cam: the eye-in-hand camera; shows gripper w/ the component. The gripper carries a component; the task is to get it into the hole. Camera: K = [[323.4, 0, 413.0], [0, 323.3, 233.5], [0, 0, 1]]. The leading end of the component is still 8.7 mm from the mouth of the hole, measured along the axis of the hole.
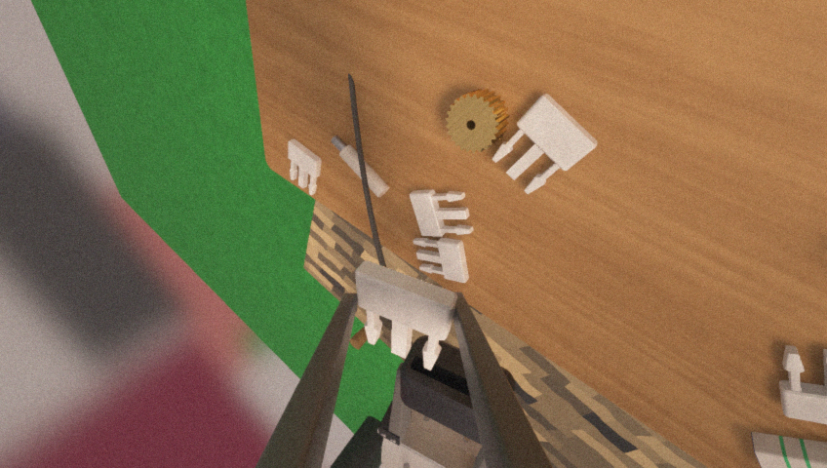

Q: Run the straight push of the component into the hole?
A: Not yet. Tilt the component's back end 3 degrees toward the camera, pivoting on its leading end. Shift the component 24.0 mm right and 6.2 mm toward the camera. Then push it straight in.

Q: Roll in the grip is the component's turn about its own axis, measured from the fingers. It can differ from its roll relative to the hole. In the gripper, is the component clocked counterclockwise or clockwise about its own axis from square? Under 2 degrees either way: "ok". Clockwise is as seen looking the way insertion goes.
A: clockwise
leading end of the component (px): (401, 350)
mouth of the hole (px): (448, 378)
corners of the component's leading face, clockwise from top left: (373, 332), (435, 359), (430, 370), (367, 342)
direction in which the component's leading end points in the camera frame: [-0.06, 0.77, 0.64]
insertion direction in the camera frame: [-0.03, 0.74, 0.67]
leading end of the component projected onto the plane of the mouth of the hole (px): (401, 359)
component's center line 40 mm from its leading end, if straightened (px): (401, 300)
